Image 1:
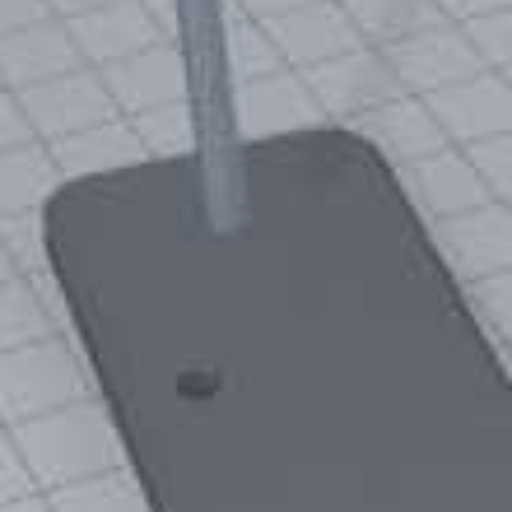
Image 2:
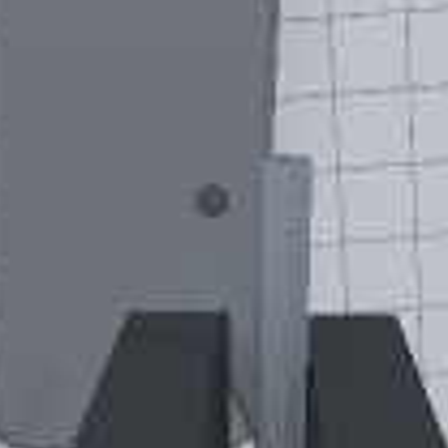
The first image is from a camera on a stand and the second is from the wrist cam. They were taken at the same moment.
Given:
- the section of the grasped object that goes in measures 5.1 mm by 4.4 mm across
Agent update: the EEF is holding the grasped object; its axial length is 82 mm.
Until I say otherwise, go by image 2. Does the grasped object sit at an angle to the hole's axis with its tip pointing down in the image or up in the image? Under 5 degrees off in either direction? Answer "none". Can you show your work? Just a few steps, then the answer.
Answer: Tip at x=185, y=244
50 mm back along its center line: x=235, y=349
If it were straight, that would be at x=199, y=333
The difference has a component of 16.9 px down in the image
At about 8.36 px/mm, that's 16.9 / 8.36 = 2.0 mm
Its tail end leans asin(2.0 / 50) = 2° that way, so its tip points up in the image
Answer: none
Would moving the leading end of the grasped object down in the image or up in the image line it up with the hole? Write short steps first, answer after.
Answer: Tip at x=185, y=244, hole at x=211, y=201
Gap along the axis ≈ 21.7 mm
Pushed straight in, it lands at x=181, y=216
Its miss has a component of 14.1 px down in the image
Scale that way ≈ 6.21 px/mm
Offset = 14.1 / 6.21 = 2.3 mm
Answer: Up
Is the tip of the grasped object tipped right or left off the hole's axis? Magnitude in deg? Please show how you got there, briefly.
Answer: Tip at x=185, y=244
50 mm back along its center line: x=235, y=349
If it were straight, that would be at x=199, y=333
The difference has a component of 36.2 px right
At about 8.75 px/mm, that's 36.2 / 8.75 = 4.1 mm
Its tail end leans asin(4.1 / 50) = 5° that way, so its tip points left
Answer: Left, 5 degrees
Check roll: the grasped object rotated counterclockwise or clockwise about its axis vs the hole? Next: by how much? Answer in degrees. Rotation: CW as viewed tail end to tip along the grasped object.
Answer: Hard to tell from this view: probably between 3 degrees clockwise and 29 degrees counterclockwise. A closer look or another angle would help.
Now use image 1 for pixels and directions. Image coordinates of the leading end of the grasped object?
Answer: x=227, y=221
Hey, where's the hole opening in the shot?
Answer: x=198, y=383
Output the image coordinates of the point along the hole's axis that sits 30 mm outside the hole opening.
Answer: x=193, y=186
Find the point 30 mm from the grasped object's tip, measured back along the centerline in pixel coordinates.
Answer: x=198, y=10
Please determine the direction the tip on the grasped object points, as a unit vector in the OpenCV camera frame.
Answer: [0.16, 0.79, 0.59]
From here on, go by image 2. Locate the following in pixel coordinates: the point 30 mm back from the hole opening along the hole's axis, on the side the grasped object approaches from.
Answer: x=221, y=240
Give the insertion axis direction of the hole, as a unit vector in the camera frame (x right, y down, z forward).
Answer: [-0.09, -0.29, 0.95]
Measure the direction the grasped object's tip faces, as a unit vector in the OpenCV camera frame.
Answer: [-0.17, -0.33, 0.93]
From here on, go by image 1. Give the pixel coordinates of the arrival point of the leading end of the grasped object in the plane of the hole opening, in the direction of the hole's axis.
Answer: x=230, y=361
